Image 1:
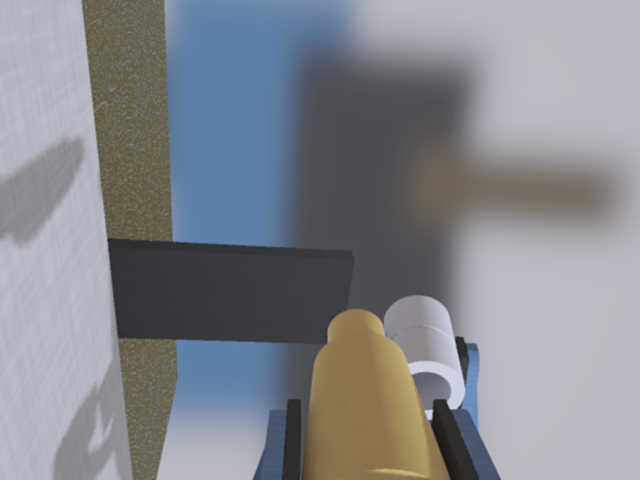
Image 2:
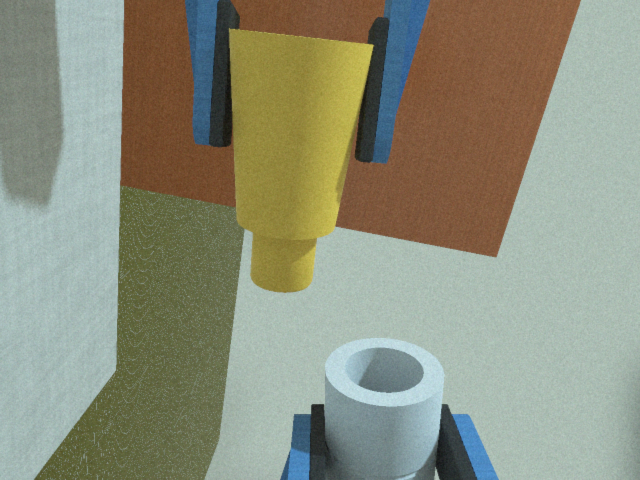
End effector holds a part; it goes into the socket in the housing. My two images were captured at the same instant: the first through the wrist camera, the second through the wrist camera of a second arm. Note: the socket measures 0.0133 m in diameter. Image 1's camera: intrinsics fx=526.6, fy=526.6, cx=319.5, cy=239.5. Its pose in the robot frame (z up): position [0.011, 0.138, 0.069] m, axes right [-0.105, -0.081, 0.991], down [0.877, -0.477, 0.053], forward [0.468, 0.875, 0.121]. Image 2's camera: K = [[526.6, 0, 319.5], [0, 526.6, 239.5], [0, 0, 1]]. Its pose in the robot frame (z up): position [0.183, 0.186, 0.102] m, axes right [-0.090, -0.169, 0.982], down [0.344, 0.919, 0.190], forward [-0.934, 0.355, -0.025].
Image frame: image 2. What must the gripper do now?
Swing the part's rear end 6 degrees left, pivoting on its tip. Move the part 19.1 mm right and 22.3 mm towards the camera. Then guide it straight in.
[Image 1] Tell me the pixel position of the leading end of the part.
x=355, y=330
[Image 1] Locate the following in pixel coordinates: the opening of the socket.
x=425, y=391
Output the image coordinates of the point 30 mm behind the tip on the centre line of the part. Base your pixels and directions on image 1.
x=368, y=436
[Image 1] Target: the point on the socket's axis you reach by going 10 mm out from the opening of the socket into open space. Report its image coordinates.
x=428, y=421
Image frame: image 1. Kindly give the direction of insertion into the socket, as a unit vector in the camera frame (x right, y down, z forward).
[0.09, -0.46, 0.88]
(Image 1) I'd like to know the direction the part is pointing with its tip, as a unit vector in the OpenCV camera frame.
[-0.02, -0.48, 0.88]
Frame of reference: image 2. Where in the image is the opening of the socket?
x=383, y=368
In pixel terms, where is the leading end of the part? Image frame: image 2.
x=281, y=279
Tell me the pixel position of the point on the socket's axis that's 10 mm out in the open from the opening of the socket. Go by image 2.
x=386, y=316
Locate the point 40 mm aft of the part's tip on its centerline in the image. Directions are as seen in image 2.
x=298, y=76
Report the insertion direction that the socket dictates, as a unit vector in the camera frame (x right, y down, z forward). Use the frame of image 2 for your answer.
[0.00, 0.94, 0.35]
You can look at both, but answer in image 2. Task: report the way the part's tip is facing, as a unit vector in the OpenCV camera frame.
[-0.10, 0.93, 0.36]
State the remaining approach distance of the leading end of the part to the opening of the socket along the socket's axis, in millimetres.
6.3 mm
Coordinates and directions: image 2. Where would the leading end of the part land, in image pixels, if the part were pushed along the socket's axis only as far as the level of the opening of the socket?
x=282, y=306
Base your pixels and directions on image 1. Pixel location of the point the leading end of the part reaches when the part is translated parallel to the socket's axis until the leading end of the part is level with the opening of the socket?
x=356, y=314
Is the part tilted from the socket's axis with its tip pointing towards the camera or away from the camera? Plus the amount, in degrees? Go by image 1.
Towards, 2 degrees
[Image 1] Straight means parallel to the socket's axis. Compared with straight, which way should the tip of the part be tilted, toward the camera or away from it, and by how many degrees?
Away from the camera, 2°
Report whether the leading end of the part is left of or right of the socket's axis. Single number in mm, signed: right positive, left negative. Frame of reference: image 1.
-16.0
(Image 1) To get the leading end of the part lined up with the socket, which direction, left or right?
Right
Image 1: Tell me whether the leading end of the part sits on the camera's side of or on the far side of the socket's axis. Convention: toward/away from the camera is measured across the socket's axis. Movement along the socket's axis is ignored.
Camera's side
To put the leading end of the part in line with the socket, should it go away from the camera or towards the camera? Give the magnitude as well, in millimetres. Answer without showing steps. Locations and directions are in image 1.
Away, 24.6 mm
